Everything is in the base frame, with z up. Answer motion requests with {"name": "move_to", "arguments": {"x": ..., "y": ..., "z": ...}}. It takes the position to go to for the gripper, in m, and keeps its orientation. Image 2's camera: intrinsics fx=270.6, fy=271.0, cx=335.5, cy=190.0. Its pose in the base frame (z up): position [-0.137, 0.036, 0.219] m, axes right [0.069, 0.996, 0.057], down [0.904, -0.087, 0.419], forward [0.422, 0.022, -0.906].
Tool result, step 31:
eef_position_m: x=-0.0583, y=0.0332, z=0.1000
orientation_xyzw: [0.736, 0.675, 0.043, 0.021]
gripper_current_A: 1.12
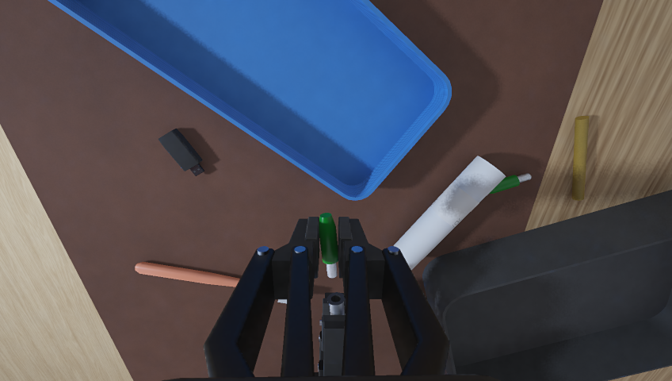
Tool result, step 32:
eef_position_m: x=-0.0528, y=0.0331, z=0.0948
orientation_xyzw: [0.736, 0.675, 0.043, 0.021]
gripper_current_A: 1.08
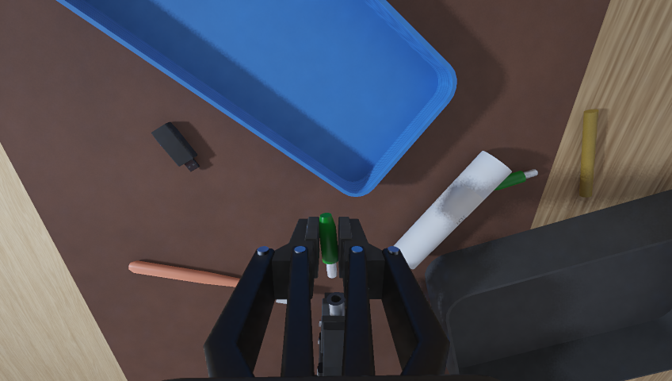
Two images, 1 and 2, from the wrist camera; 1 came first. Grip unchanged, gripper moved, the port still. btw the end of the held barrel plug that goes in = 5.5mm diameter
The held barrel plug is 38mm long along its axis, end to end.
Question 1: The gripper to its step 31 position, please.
{"name": "move_to", "arguments": {"x": -0.0583, "y": 0.0332, "z": 0.1000}}
